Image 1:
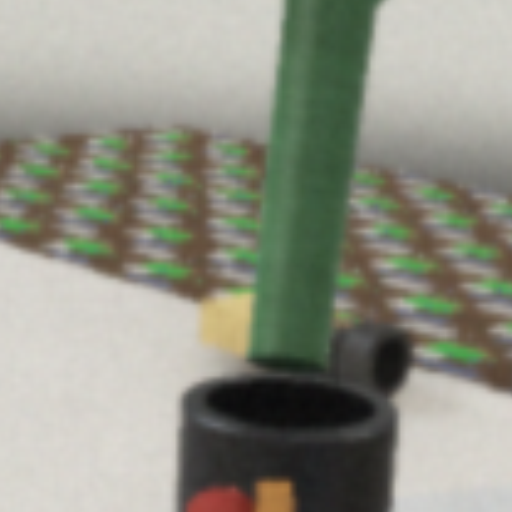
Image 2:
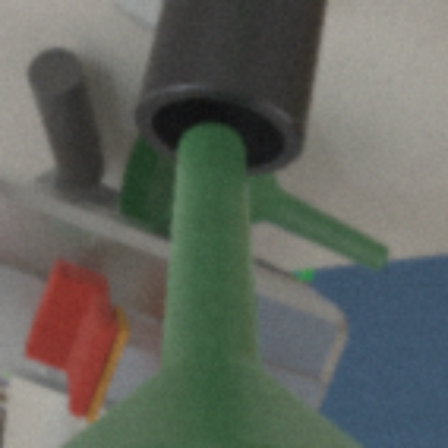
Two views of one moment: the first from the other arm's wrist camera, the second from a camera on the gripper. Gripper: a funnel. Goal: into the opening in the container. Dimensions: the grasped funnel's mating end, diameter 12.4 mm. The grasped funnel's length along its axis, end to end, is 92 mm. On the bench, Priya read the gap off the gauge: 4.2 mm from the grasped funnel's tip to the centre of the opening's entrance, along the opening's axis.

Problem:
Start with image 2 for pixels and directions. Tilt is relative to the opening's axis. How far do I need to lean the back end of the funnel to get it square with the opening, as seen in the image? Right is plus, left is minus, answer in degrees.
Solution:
-7°

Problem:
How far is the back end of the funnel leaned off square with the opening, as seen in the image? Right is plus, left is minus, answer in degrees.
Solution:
7°

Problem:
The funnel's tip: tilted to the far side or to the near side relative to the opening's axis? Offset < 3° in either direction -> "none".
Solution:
Far side

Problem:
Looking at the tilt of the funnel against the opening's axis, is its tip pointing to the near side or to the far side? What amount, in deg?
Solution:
Far side, 28°

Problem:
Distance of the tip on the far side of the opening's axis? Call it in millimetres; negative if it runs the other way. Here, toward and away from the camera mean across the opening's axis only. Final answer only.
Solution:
-2.3
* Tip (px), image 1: (286, 364)
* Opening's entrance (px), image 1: (290, 403)
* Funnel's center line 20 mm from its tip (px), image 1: (304, 209)
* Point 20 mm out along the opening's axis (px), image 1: (300, 242)
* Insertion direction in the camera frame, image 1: [-0.08, 0.99, 0.15]
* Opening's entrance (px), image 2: (218, 135)
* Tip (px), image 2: (211, 150)
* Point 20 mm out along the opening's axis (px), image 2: (193, 250)
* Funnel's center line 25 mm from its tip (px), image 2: (211, 256)
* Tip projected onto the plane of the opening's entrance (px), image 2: (216, 127)
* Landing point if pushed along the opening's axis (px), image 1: (283, 397)

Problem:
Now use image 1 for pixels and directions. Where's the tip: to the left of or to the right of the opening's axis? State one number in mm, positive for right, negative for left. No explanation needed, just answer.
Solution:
-0.8
